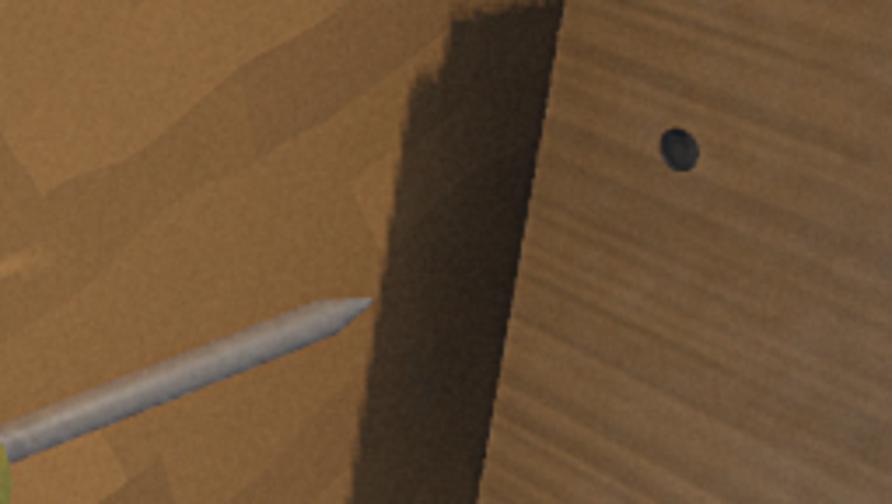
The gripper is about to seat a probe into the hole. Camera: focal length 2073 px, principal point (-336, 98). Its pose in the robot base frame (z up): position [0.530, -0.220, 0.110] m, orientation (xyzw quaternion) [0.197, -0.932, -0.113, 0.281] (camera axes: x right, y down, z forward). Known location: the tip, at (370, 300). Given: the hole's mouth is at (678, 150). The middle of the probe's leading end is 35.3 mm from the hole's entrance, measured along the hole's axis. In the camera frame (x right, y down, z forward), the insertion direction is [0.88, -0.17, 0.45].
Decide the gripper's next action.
Swing the probe's tail end 5° toward the top of the picture and 7° to the near side, pivoting on its tip. Shift the probe 3.9 mm toward the top of the picture and 4.0 mm to the far side. Then guide it straight in.

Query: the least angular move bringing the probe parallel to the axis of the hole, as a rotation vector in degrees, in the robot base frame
[1, -2, -7]

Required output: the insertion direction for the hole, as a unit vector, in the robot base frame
[-0.88, -0.48, 0.00]

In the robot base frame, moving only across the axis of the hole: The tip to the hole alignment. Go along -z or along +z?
-z
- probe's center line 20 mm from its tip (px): (98, 407)
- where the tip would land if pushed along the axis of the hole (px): (747, 191)
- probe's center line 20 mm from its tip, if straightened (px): (111, 375)
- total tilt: 8°
